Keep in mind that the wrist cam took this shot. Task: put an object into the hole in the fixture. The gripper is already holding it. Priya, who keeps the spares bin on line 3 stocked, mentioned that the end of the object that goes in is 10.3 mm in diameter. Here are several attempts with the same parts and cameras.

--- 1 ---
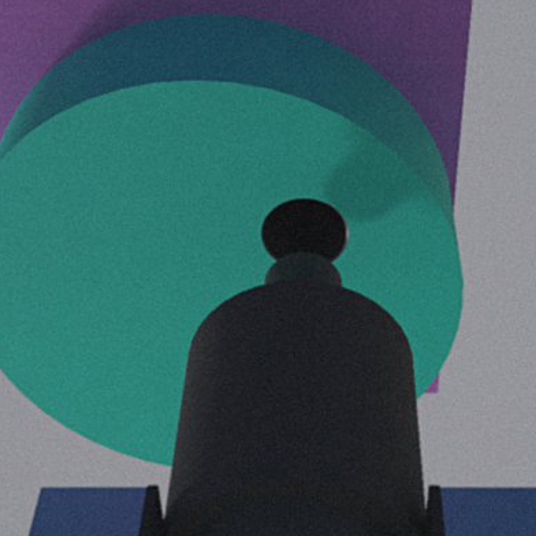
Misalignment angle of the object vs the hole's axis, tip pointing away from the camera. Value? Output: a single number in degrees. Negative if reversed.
0
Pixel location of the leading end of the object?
(303, 281)
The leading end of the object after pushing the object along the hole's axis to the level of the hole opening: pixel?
(304, 234)

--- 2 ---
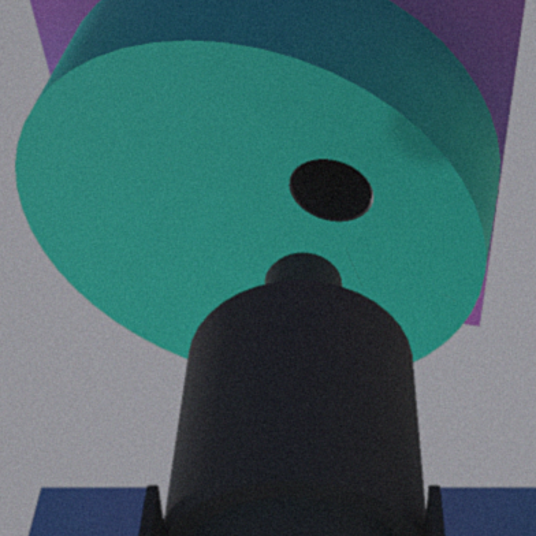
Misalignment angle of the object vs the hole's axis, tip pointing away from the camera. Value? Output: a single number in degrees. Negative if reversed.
+13
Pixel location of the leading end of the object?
(303, 281)
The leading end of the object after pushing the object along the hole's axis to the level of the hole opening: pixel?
(329, 190)

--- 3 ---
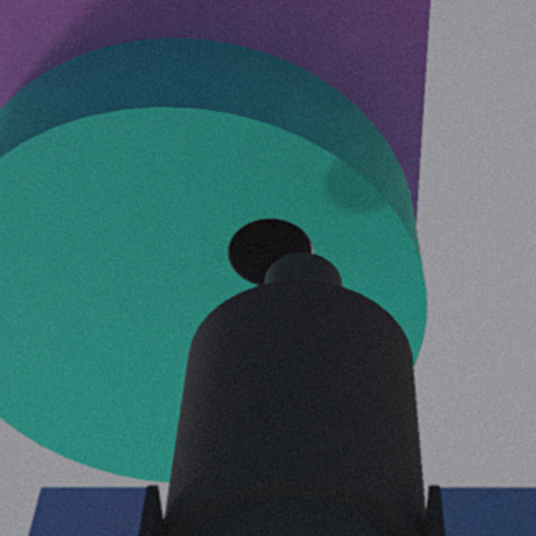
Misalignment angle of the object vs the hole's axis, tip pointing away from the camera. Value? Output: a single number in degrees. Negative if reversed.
+1
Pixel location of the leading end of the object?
(303, 281)
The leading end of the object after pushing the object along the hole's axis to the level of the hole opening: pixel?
(301, 230)

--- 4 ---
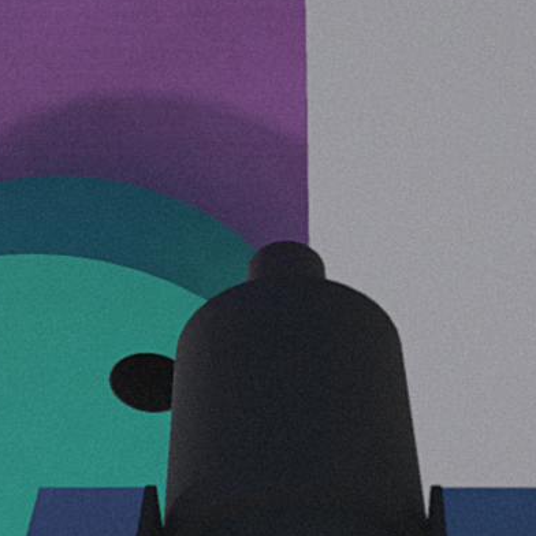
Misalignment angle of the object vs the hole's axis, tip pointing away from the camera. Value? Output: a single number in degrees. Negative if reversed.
-2
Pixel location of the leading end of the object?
(286, 269)
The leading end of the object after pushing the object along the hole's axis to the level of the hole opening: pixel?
(286, 253)

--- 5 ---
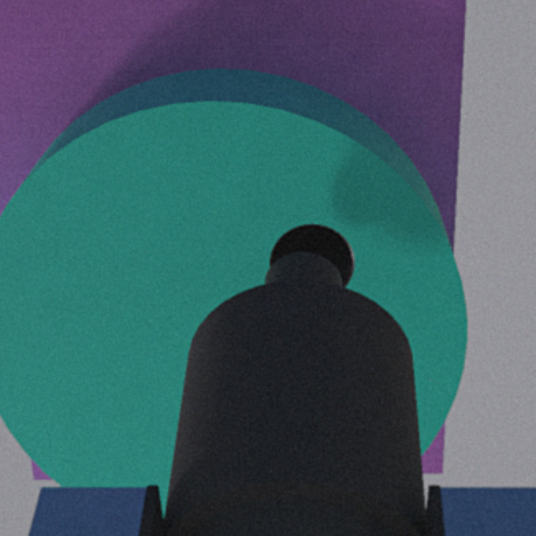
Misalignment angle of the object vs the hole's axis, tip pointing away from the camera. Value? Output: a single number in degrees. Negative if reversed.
-14
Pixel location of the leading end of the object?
(303, 281)
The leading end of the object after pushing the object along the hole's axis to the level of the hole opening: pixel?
(303, 246)

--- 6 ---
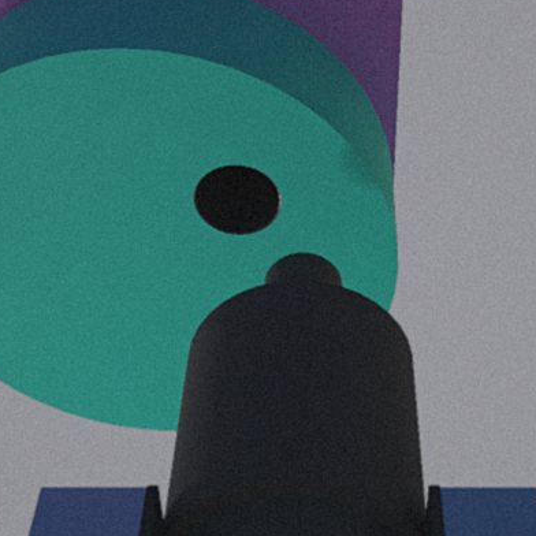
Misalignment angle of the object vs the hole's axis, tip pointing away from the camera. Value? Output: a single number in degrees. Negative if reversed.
+3
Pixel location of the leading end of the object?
(303, 281)
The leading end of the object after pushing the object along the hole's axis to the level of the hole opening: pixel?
(305, 215)

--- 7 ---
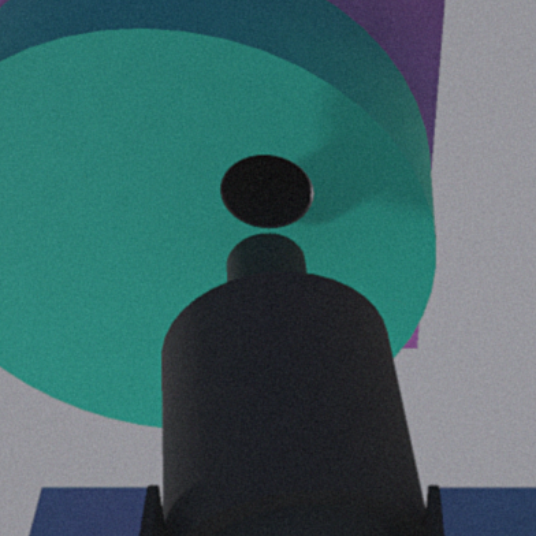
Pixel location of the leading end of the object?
(265, 261)
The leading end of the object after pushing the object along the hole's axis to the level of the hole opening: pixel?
(269, 224)
